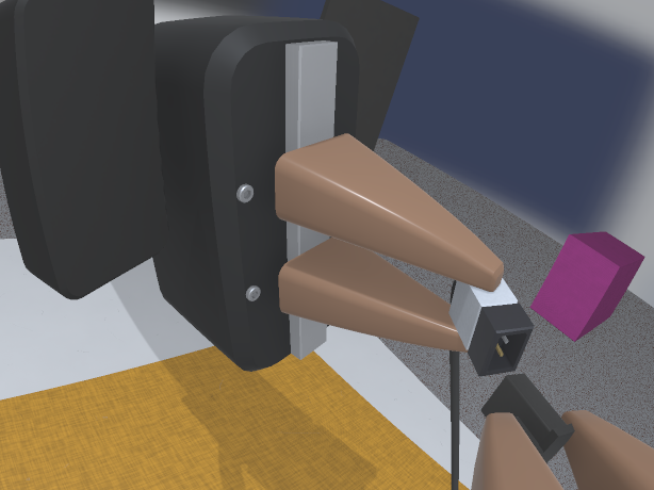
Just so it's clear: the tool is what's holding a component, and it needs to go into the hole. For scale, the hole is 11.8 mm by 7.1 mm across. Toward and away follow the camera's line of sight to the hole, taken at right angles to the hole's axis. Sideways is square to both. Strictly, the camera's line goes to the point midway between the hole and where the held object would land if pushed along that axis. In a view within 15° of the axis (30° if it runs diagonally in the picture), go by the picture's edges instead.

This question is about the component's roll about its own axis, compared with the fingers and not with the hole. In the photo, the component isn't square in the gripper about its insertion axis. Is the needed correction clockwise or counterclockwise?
Counterclockwise
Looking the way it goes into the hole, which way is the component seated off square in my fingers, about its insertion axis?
Clockwise
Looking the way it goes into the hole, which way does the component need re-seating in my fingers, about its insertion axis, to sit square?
Counterclockwise
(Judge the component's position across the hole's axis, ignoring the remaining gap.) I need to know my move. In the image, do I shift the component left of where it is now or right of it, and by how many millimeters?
Right of it, 5 mm
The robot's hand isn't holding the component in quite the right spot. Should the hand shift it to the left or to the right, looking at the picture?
It should shift it to the right.
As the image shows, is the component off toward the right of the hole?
No
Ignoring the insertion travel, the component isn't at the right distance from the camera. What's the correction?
Bring it closer to the camera.
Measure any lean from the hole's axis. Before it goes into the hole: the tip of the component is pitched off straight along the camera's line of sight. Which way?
Toward the lens
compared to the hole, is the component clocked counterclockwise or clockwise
clockwise
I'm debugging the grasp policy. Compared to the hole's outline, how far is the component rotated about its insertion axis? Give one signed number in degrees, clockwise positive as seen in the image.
19°
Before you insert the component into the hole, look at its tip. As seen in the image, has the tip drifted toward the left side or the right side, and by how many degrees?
The left side, 10 degrees
